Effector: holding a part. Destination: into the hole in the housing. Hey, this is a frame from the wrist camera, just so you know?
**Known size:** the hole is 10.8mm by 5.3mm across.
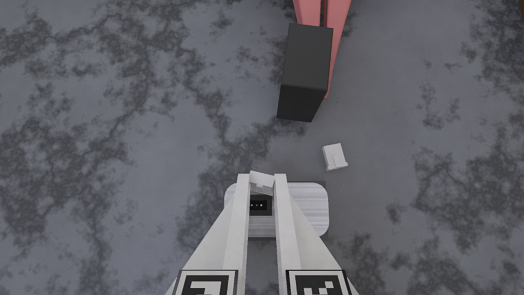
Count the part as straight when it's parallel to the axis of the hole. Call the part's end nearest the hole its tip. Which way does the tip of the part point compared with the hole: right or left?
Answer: Right
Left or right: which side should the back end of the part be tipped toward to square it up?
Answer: Right
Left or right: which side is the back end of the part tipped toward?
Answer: Left
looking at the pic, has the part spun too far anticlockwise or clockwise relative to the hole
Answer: clockwise
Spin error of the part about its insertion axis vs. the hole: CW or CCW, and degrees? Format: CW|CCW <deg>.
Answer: CW 15.3
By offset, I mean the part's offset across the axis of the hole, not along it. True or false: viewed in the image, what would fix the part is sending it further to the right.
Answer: False
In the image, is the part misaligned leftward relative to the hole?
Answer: No
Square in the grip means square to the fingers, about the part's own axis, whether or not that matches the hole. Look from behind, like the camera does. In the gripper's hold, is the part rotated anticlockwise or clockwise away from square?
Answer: It's rotated clockwise by 16.0 degrees.
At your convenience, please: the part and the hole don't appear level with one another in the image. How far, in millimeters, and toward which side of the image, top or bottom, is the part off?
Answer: Toward the top, 7.6 mm
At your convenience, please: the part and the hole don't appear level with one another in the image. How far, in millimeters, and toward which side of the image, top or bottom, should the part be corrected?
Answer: Toward the bottom, 7.6 mm
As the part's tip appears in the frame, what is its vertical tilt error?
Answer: Tip tilted down
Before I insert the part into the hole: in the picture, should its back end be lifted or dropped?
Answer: Dropped
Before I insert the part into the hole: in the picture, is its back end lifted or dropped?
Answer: Lifted
